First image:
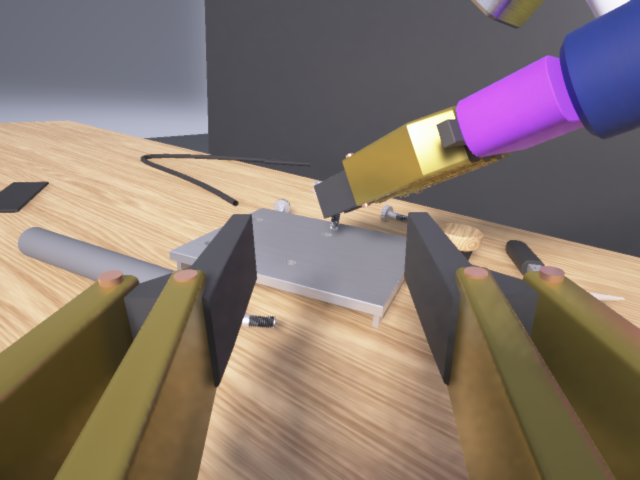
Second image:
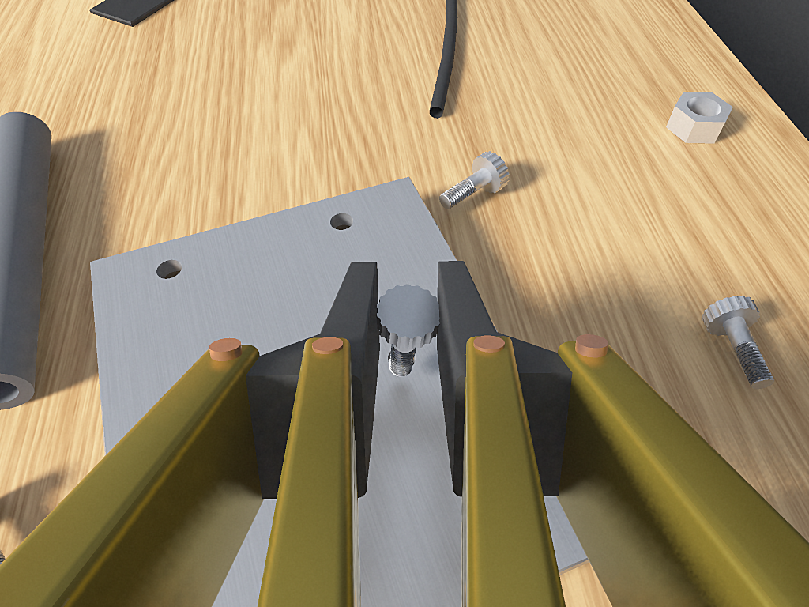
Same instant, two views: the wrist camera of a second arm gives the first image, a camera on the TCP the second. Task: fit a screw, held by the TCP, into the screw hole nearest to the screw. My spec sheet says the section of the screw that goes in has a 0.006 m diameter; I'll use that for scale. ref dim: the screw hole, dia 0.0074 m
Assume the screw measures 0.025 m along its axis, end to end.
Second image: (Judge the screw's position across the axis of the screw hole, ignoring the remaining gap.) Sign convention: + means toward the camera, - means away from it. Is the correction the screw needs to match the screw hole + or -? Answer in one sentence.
The correction is -.

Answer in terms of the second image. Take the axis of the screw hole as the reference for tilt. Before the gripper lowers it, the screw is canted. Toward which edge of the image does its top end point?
Right

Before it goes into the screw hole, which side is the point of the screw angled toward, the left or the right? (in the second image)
It's angled toward the left.
